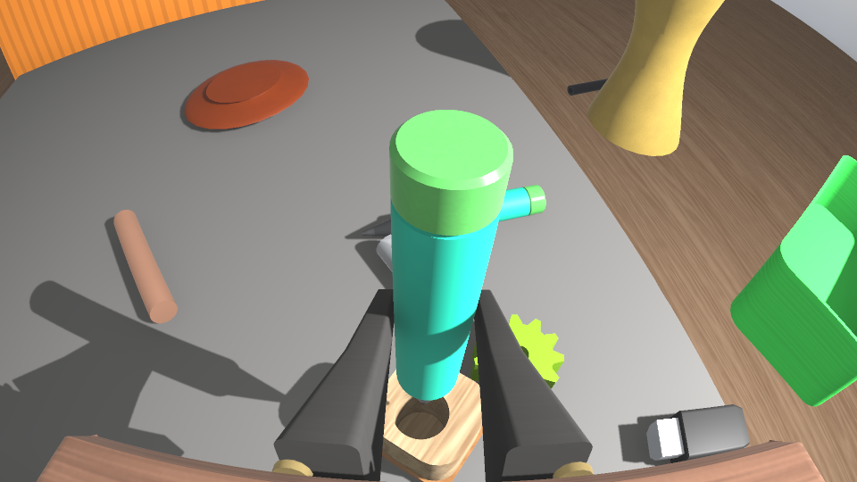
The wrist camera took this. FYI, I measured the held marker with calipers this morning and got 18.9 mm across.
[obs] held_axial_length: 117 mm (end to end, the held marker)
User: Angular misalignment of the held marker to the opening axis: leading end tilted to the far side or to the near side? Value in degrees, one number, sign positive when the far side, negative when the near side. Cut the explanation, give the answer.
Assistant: 1
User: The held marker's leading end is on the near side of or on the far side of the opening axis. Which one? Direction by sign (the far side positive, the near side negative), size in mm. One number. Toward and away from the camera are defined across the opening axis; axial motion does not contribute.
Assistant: 0
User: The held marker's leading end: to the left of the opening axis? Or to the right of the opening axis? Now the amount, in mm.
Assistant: 1 mm right
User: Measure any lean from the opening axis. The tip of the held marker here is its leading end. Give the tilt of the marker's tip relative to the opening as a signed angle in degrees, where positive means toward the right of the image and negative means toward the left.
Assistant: -2°
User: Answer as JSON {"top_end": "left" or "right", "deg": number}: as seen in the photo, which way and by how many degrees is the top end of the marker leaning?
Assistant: {"top_end": "right", "deg": 2}
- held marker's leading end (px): (423, 402)
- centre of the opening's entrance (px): (420, 412)
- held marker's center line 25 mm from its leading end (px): (426, 377)
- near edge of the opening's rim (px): (420, 439)
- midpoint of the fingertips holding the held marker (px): (434, 298)
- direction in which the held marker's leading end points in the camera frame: [-0.05, 0.63, 0.78]
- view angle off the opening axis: 18 deg
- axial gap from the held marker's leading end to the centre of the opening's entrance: 12 mm
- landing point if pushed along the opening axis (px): (423, 412)
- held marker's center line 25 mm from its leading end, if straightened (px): (424, 375)
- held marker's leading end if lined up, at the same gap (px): (421, 402)
